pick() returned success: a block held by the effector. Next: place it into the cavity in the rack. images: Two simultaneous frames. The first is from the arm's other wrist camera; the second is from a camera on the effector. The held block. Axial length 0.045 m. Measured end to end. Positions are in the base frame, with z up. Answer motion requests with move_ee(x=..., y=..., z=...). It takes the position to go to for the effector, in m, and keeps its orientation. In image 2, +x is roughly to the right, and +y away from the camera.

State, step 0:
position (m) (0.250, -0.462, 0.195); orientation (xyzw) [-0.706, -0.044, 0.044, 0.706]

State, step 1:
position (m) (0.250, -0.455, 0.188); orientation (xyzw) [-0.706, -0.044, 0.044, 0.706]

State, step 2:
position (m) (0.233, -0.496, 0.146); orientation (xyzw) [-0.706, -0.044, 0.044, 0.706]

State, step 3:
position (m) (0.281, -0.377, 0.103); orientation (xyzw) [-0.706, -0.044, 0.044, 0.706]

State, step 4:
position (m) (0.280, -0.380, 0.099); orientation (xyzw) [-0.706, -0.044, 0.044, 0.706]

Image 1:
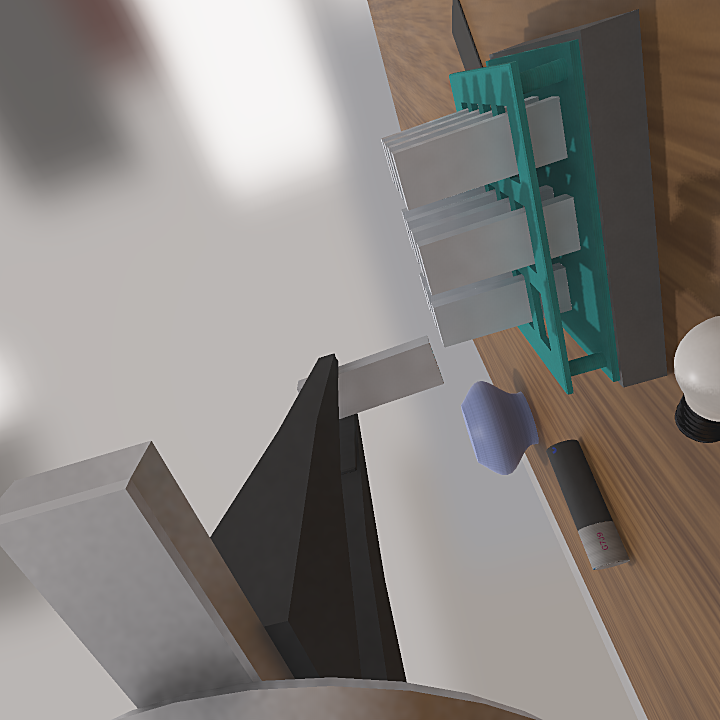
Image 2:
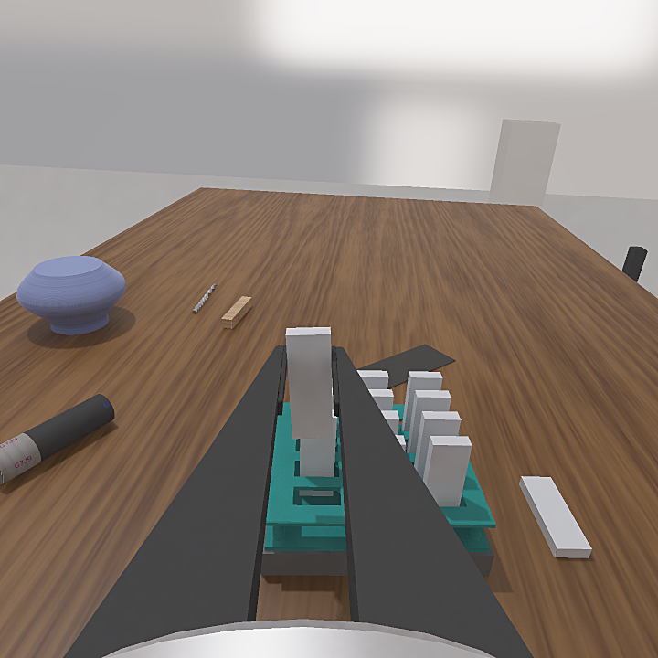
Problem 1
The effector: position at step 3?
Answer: (0.281, -0.377, 0.103)

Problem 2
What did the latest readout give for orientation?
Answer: [-0.706, -0.044, 0.044, 0.706]

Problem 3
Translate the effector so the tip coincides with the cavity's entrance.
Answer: move_ee(x=0.282, y=-0.377, z=0.063)

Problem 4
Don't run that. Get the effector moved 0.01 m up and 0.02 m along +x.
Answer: move_ee(x=0.300, y=-0.380, z=0.109)
